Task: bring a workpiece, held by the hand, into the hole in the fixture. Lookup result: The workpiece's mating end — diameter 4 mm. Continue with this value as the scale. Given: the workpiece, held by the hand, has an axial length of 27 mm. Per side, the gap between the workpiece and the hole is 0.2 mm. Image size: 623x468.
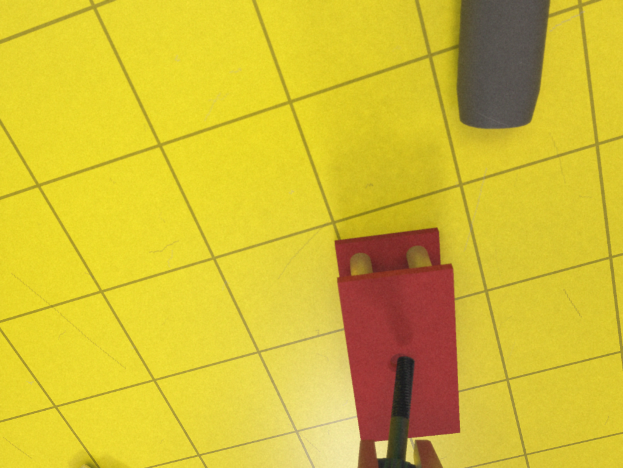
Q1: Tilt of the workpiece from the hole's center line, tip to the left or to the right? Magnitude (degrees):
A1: right, 15.6°
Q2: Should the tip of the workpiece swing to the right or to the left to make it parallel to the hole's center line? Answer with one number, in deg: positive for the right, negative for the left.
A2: -15.6
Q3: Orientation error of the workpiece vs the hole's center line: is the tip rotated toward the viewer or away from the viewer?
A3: toward
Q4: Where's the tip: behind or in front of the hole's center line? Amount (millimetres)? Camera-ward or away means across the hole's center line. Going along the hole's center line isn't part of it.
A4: in front, 3.3 mm
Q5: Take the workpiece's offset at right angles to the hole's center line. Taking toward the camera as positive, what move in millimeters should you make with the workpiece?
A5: -3.3 mm
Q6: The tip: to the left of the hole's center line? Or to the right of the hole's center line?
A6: right
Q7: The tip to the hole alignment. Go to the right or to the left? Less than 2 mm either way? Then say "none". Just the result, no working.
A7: none
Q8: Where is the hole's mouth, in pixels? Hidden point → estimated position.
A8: (400, 363)
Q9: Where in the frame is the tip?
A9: (406, 360)
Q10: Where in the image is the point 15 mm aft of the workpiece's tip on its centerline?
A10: (399, 425)
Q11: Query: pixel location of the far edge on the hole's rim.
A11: (401, 370)
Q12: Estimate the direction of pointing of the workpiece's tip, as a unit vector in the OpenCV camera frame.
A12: [0.19, -0.78, 0.60]
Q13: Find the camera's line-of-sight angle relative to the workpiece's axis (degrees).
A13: 62.7°
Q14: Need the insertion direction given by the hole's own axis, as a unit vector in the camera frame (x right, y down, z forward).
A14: [0.00, -0.47, 0.88]
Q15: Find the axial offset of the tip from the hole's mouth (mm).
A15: 3.2 mm
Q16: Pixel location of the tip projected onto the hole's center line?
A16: (401, 372)
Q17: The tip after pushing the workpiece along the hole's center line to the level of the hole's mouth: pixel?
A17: (404, 350)
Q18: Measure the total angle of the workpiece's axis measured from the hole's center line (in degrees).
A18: 25.9°
